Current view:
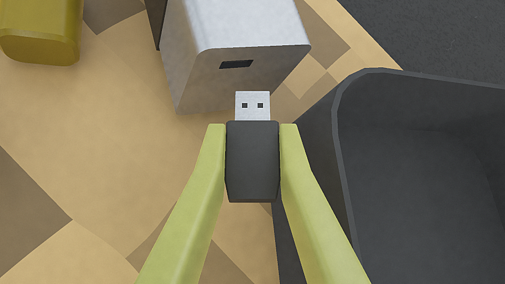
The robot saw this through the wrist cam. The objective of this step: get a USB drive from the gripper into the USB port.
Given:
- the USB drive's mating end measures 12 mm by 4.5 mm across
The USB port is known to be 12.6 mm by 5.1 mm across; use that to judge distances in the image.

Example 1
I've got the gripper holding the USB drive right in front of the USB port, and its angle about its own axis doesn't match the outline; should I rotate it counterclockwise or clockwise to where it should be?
Rotate it 21° clockwise.
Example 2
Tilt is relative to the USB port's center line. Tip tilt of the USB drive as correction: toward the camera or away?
As correction, the tip should be tilted 8° toward the camera.
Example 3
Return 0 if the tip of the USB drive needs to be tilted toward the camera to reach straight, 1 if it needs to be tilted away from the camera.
0
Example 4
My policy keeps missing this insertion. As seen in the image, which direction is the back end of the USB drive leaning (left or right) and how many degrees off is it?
Left, 15 degrees
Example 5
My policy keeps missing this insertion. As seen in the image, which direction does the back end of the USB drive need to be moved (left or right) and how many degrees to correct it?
Right, 15 degrees
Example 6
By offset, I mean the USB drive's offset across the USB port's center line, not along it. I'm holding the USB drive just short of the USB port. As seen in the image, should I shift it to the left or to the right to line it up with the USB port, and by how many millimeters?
To the left, 2.4 mm
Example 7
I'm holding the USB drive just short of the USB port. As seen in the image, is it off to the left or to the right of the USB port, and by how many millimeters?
To the right, 2.4 mm
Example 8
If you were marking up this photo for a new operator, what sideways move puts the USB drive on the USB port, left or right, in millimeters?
Left, 2.4 mm
